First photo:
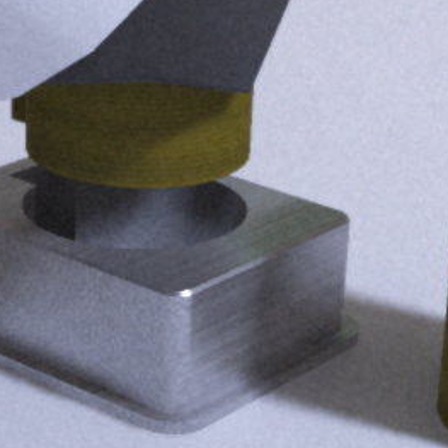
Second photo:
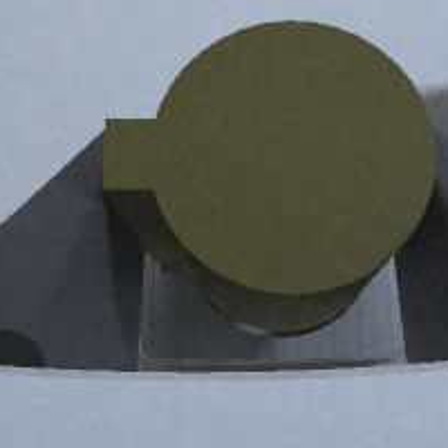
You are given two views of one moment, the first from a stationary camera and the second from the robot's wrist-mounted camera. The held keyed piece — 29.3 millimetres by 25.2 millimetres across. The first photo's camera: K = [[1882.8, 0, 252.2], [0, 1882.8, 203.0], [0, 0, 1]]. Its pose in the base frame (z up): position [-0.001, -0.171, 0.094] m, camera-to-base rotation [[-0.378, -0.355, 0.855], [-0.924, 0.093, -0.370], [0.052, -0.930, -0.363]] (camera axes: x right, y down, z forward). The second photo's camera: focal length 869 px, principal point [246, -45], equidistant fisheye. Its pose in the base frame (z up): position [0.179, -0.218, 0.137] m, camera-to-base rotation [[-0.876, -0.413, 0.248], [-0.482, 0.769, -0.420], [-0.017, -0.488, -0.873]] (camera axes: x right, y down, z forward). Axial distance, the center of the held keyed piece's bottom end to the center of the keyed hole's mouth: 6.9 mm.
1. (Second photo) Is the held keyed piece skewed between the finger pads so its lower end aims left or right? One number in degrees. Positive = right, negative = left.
-1
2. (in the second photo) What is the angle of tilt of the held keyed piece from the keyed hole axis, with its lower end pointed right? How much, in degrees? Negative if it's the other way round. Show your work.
Lower end at [282, 237]
30 mm back along its center line: [289, 182]
If it were straight, that would be at [288, 182]
The difference has a component of 0.7 px right
At about 10.08 px/mm, that's 0.7 / 10.08 = 0.1 mm
Its rear end leans asin(0.1 / 30) = 0° that way
So: 0
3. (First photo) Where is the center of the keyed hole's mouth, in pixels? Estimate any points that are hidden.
[135, 205]
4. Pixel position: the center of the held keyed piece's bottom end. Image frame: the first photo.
[138, 147]
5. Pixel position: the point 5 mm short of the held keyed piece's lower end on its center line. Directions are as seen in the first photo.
[139, 105]
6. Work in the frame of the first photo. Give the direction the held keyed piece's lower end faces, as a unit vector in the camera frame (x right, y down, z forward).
[-0.05, 0.93, 0.36]
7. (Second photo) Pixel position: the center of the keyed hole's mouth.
[281, 247]
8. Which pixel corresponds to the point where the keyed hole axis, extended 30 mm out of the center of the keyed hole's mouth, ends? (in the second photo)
[286, 199]
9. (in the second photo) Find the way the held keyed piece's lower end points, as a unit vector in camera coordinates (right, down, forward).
[0.01, 0.49, 0.87]
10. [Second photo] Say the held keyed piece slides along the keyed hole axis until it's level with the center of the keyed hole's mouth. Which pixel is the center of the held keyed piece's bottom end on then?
[281, 246]
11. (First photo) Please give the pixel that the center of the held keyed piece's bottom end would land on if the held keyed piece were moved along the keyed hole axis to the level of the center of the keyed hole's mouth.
[136, 204]
